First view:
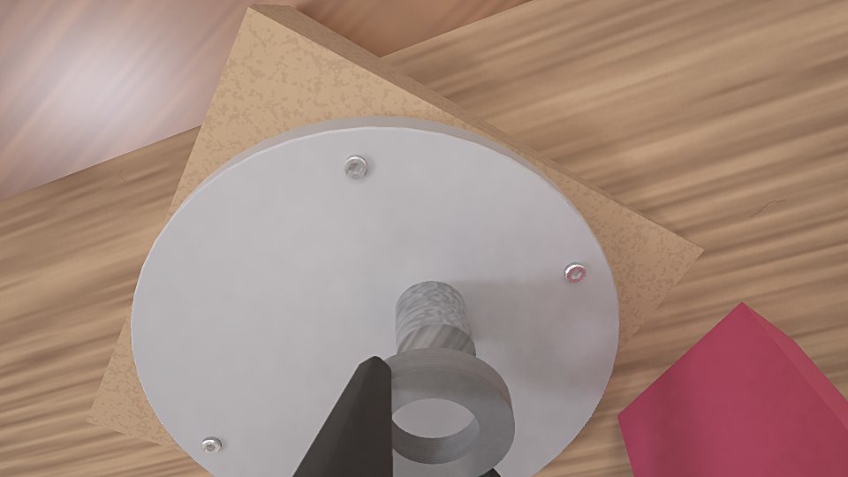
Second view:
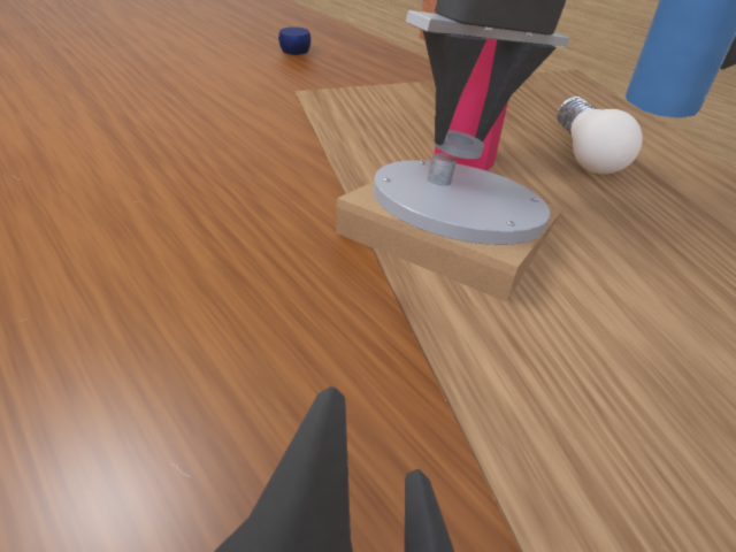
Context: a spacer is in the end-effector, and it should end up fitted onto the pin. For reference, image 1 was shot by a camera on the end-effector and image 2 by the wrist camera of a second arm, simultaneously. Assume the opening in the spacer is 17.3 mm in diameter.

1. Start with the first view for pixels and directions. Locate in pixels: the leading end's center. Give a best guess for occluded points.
x=432, y=407

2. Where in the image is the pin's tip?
x=436, y=356

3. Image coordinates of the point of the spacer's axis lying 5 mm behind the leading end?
x=432, y=426

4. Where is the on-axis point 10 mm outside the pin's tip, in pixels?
x=440, y=390

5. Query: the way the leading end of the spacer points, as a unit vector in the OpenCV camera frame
[0.00, -0.50, 0.87]

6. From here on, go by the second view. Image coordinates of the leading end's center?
x=457, y=148

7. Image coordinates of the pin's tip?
x=444, y=157

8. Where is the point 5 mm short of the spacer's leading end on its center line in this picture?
x=459, y=141

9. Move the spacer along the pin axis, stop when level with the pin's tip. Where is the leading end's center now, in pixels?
x=454, y=159

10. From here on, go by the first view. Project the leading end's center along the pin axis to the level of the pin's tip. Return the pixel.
x=429, y=382

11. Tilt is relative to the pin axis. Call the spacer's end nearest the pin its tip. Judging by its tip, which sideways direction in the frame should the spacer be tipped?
Left

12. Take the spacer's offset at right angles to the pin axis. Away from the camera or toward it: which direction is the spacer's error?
Away from the camera.

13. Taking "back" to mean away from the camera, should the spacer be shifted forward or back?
forward

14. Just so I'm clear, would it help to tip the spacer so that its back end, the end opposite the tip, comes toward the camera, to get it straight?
Yes

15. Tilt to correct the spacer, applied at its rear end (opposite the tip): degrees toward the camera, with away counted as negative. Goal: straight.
2.7°

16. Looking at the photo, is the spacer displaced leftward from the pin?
Yes

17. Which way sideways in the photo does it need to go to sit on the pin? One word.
right
